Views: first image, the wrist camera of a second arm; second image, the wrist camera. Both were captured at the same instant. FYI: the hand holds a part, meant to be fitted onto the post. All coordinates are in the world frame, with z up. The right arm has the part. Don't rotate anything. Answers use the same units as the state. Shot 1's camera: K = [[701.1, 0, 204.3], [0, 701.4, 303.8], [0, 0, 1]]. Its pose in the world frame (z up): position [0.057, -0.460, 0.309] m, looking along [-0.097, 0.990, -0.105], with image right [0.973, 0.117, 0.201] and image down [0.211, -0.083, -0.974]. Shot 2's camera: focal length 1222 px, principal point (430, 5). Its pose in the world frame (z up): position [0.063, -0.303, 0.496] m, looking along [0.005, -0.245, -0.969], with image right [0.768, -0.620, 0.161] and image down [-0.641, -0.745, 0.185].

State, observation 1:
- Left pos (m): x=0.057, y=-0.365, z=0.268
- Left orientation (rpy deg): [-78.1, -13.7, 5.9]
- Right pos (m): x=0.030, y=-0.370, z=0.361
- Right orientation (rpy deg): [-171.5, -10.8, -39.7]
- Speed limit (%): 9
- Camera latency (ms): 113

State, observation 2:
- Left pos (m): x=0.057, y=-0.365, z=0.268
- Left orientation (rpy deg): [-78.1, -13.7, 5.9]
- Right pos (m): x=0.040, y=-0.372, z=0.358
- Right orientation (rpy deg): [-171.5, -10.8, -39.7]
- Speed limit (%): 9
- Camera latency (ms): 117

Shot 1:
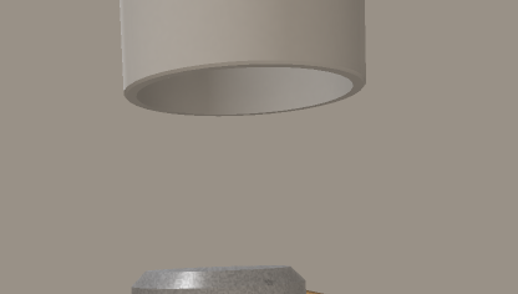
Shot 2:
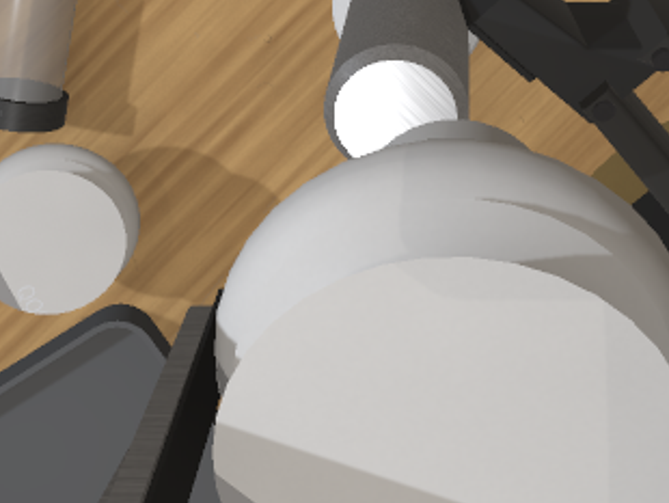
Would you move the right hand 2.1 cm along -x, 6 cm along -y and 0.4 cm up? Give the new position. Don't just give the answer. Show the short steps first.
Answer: Now at x=0.040, y=-0.372, z=0.358
Move by x=-0.021, y=-0.060, z=0.004
x: 0.040 - 0.021 = 0.019
y: -0.372 - 0.060 = -0.432
z: 0.358 + 0.004 = 0.362
=> x=0.019, y=-0.432, z=0.362
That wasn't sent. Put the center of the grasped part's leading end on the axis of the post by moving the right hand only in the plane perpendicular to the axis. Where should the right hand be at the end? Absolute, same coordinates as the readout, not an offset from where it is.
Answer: x=0.035, y=-0.362, z=0.357
